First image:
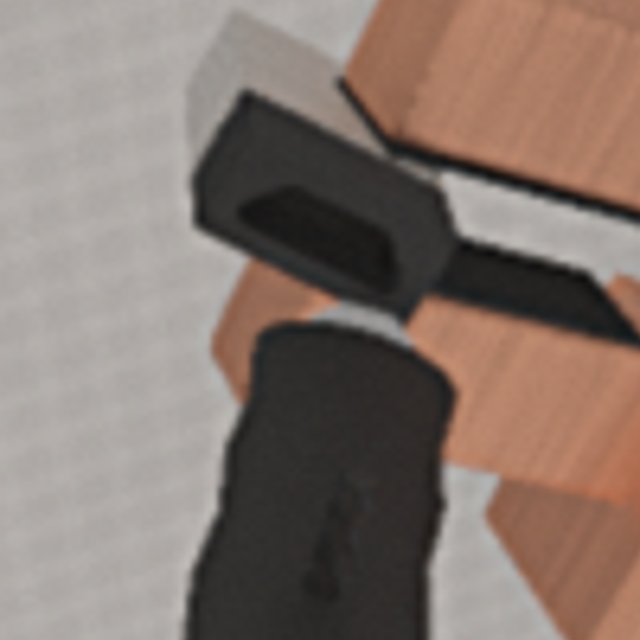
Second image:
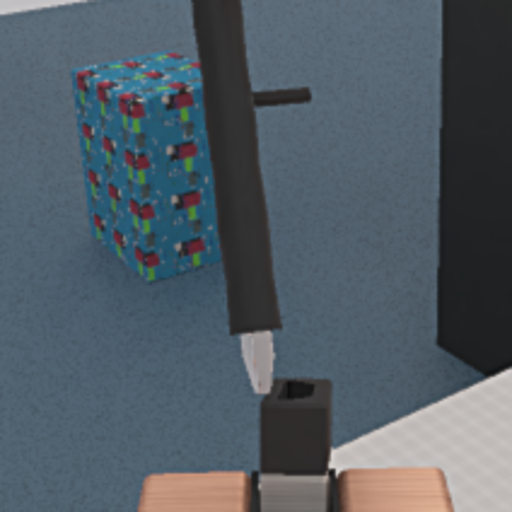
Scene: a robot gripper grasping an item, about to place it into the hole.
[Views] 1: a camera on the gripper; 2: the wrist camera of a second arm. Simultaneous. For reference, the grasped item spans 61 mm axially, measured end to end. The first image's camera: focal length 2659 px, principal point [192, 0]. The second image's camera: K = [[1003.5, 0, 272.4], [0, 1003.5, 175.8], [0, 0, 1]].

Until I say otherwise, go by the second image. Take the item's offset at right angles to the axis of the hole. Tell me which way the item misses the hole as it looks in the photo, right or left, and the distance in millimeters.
Left, 4 millimeters
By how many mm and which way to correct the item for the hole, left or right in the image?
4 mm right
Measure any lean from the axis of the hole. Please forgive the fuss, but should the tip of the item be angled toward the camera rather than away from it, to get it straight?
No
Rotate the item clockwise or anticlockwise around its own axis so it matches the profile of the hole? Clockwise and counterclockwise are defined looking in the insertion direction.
clockwise
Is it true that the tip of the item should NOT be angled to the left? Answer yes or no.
no
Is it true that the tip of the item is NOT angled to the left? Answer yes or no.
yes
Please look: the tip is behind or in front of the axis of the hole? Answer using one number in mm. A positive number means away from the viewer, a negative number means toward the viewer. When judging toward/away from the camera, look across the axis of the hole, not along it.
-4
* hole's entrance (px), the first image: [327, 234]
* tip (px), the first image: [365, 318]
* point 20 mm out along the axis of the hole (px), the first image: [356, 384]
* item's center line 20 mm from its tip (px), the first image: [331, 495]
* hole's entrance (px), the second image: [297, 390]
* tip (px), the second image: [263, 392]
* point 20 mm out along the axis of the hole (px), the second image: [297, 213]
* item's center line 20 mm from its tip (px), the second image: [241, 211]
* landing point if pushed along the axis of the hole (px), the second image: [263, 397]
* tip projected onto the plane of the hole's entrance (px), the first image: [364, 314]
